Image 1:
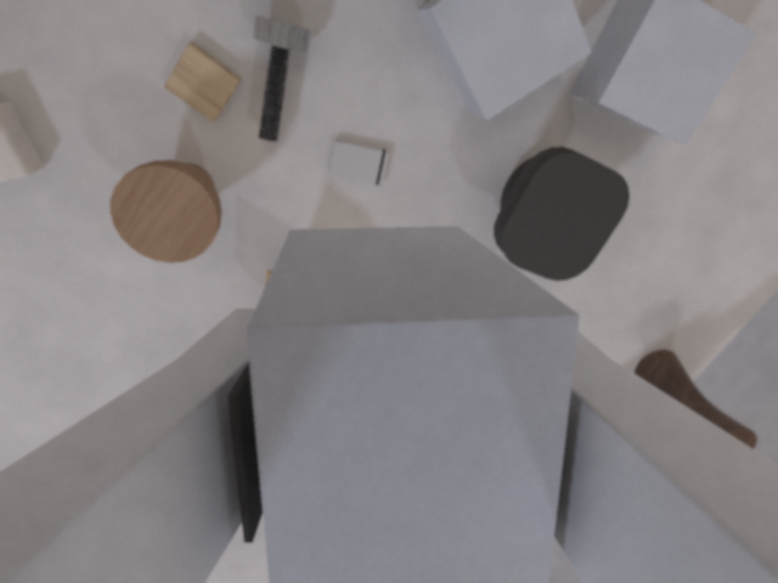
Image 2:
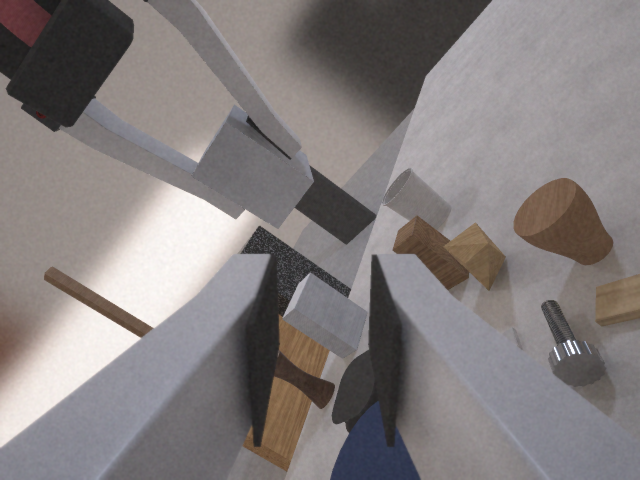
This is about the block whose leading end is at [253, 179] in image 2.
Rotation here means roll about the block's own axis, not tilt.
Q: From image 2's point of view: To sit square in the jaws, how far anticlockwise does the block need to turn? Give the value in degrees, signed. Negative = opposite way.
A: -6.7

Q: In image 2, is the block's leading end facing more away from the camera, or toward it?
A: toward
